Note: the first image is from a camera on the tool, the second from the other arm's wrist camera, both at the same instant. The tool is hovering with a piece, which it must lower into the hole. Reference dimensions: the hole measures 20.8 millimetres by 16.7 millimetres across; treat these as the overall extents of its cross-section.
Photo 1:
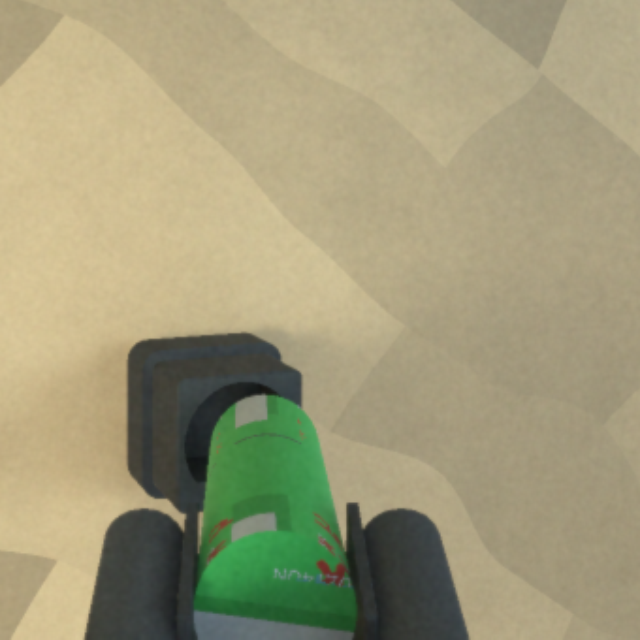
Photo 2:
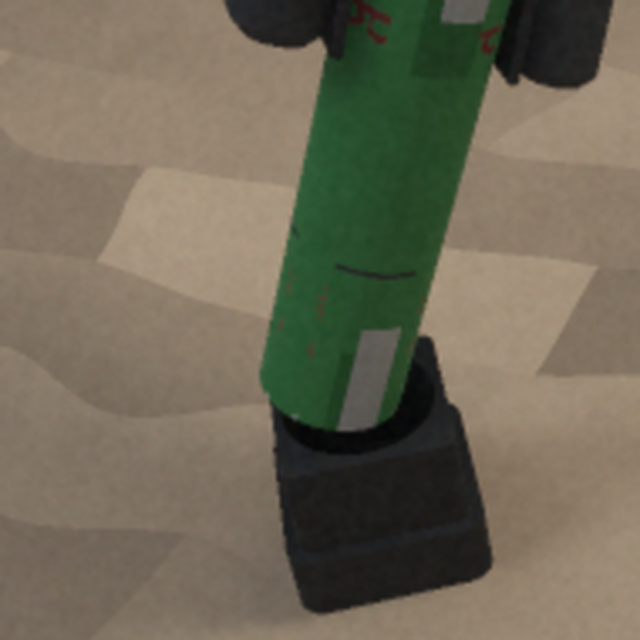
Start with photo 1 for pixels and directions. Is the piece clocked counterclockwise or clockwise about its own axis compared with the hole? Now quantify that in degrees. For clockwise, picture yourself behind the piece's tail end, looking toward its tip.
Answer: Clockwise, 8°
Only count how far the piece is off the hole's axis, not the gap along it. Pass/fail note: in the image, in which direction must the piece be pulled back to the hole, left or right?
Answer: Left
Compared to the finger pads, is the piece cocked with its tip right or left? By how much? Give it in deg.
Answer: 0°
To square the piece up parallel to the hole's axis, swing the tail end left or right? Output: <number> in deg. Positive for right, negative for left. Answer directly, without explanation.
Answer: +21
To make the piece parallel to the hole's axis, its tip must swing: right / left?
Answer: Left
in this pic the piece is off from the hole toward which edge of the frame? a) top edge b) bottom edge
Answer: b
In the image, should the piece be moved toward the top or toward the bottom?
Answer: Top
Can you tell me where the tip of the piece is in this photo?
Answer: (265, 449)
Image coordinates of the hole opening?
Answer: (241, 441)
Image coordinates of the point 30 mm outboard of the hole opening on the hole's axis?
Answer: (311, 495)
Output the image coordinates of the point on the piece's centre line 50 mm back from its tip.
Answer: (271, 558)
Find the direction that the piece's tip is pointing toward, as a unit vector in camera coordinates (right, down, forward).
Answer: [0.00, -0.01, 1.00]
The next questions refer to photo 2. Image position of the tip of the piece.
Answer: (330, 383)
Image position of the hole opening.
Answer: (358, 401)
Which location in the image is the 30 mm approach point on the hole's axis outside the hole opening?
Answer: (316, 222)
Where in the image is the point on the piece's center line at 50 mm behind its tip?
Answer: (409, 59)
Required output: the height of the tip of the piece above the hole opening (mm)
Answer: 3.4 mm
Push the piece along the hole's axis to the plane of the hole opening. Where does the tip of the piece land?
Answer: (335, 402)
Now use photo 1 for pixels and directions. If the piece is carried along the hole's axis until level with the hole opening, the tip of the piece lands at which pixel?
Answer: (257, 443)
